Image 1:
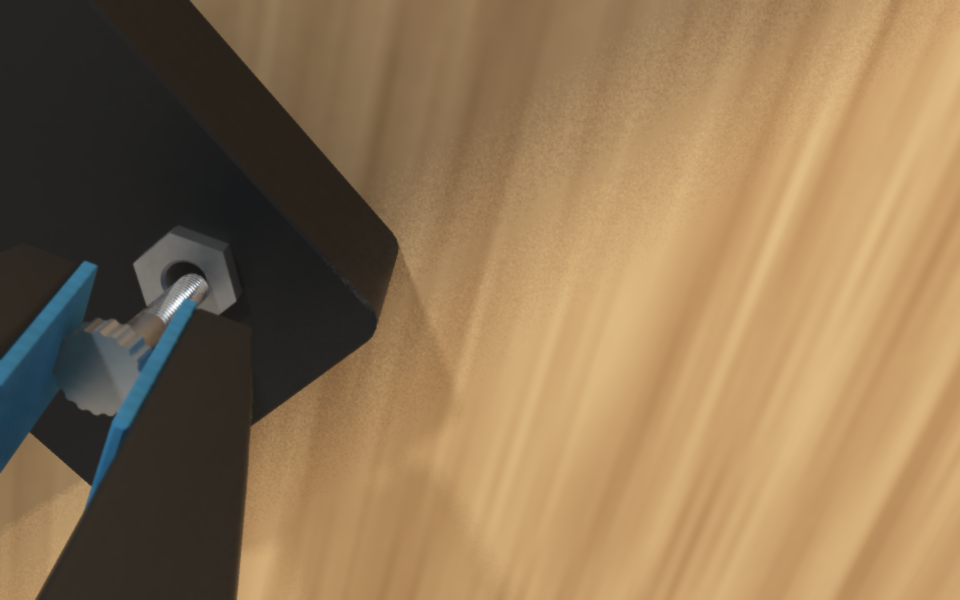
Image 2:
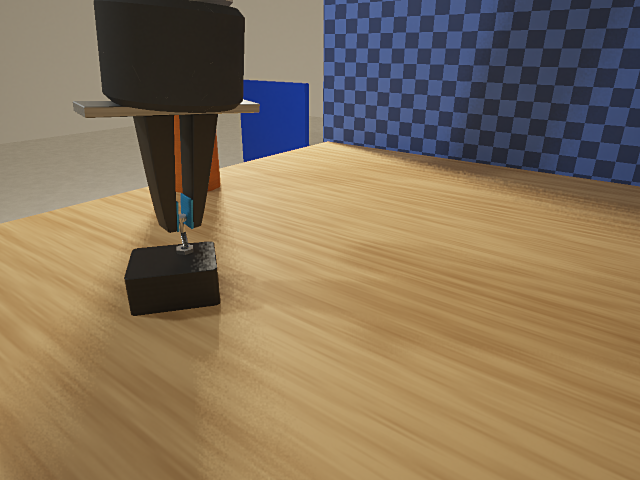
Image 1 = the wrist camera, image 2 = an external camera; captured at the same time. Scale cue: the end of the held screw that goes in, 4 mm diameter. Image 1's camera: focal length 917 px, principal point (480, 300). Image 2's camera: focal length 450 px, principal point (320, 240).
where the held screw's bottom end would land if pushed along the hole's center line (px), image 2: (186, 247)
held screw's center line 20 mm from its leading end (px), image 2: (180, 221)
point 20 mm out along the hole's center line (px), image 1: (124, 357)
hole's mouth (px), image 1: (185, 282)
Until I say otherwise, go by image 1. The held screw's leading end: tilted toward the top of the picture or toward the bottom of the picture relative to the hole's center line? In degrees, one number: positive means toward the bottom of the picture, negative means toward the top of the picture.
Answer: 2
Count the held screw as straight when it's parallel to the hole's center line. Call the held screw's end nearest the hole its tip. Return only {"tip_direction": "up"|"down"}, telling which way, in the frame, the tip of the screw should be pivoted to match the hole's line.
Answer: {"tip_direction": "up"}
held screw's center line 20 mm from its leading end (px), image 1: (116, 356)
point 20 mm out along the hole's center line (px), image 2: (181, 221)
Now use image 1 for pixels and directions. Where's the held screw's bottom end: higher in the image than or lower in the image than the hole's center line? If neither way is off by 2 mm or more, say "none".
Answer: none
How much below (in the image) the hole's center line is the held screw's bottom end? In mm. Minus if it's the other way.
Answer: 0.5
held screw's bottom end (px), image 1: (194, 287)
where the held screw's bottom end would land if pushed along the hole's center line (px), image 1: (195, 286)
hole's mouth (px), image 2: (184, 247)
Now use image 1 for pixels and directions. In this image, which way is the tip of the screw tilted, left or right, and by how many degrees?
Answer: Right, 6 degrees
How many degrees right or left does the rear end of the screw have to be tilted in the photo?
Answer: 6° right.
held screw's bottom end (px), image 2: (186, 246)
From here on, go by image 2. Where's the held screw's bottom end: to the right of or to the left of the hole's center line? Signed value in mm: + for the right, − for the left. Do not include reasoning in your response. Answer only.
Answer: 1.2
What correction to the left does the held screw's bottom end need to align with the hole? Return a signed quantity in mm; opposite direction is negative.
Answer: 1.2
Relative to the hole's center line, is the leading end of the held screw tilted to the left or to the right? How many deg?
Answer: right, 5 deg
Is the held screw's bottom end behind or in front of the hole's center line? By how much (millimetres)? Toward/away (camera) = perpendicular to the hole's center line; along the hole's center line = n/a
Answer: behind, 0.5 mm
